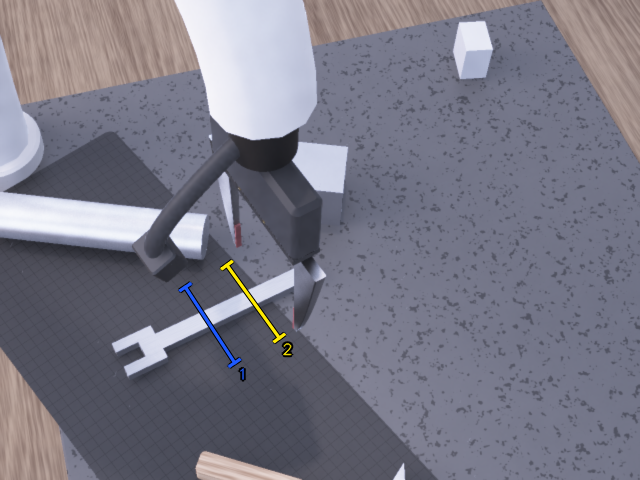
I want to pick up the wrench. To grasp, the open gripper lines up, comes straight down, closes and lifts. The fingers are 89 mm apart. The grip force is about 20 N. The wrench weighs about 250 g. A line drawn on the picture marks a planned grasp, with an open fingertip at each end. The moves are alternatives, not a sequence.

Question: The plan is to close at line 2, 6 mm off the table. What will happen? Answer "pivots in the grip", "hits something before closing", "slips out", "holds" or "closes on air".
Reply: holds

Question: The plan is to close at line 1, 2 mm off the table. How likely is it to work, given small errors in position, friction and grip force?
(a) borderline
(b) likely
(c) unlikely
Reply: b
